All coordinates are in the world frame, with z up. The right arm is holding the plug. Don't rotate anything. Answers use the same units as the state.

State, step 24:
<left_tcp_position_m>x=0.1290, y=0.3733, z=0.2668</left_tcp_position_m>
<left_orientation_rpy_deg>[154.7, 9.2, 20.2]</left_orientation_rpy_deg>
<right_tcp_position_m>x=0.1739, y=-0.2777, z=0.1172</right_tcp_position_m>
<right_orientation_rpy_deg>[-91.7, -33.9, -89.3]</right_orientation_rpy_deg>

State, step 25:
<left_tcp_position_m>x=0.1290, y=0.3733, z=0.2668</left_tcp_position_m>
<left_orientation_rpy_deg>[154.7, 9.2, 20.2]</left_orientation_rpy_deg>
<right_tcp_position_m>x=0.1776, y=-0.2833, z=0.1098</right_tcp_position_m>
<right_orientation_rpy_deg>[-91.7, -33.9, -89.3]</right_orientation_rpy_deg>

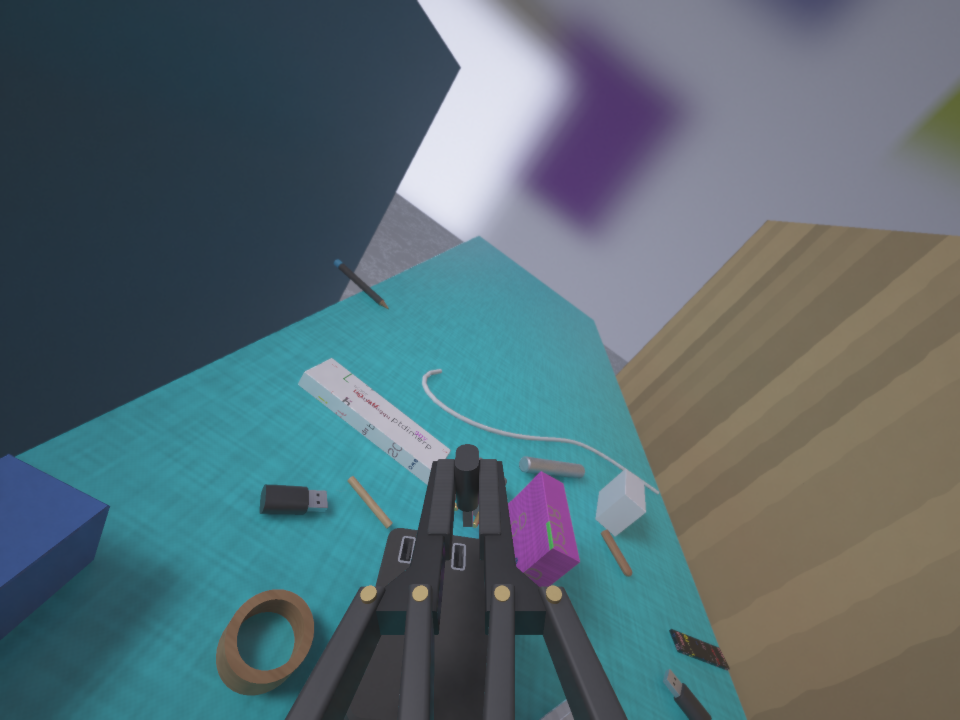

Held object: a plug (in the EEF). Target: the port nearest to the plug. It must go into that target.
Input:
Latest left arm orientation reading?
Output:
[154.7, 9.2, 20.2]
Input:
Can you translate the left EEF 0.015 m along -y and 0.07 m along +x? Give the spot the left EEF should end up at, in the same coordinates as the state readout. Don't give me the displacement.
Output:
x=0.1990, y=0.3583, z=0.2668
